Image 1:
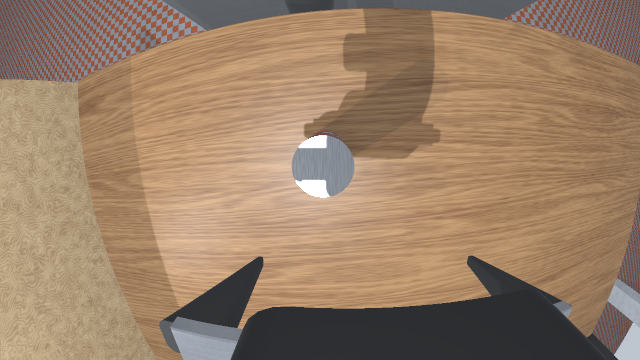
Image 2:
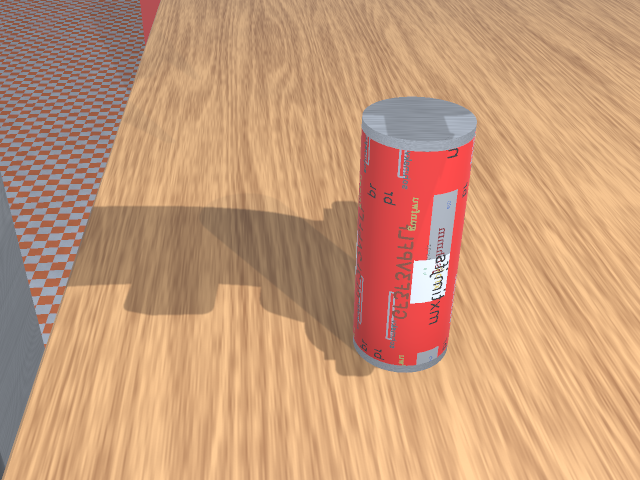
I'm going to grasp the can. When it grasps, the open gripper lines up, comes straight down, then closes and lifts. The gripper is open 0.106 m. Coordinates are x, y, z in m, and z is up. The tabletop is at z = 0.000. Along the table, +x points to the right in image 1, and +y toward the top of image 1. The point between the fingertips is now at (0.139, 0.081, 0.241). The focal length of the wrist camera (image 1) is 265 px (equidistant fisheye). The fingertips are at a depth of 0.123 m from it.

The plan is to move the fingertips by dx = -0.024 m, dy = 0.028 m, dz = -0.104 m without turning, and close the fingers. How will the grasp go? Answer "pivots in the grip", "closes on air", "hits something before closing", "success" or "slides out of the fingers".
closes on air

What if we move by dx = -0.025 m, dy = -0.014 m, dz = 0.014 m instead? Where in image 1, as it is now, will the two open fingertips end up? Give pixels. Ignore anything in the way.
(211, 293) and (428, 300)

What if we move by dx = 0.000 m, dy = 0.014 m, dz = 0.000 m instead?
(261, 235) and (472, 235)

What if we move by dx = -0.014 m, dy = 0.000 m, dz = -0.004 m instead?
(239, 255) and (441, 258)

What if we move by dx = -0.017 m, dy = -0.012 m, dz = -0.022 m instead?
(246, 258) and (423, 261)

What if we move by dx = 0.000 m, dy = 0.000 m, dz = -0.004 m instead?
(265, 257) and (464, 256)

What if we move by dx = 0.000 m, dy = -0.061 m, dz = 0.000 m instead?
(273, 344) and (443, 340)

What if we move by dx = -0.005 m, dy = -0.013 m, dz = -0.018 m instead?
(264, 264) and (443, 264)

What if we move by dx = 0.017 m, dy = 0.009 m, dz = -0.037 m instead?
(304, 219) and (467, 219)
